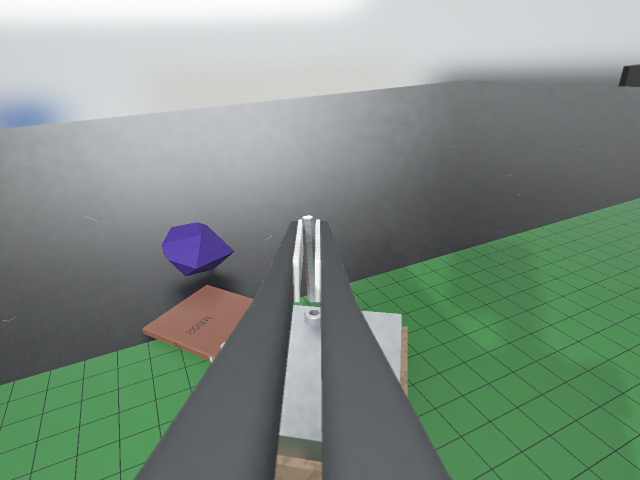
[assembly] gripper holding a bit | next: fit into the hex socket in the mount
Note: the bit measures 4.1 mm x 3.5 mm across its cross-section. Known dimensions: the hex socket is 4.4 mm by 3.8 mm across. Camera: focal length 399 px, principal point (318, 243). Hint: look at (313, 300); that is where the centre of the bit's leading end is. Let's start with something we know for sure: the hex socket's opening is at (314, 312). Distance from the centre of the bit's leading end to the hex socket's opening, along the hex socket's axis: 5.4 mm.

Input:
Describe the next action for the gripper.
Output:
Twist the bit 12 degrees clockwise, as seen from its tail end. Then push it straight in.
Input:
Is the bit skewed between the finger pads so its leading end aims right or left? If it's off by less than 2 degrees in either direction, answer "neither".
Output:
right
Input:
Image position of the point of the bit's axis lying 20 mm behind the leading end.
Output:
(309, 250)
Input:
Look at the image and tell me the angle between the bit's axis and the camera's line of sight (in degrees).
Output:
60 degrees
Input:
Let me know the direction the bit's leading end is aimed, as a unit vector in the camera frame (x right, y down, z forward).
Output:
[0.06, 0.93, 0.37]
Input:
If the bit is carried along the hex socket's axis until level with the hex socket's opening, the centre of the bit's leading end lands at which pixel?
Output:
(313, 312)
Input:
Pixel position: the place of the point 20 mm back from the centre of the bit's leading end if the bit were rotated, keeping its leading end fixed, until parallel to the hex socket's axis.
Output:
(311, 250)
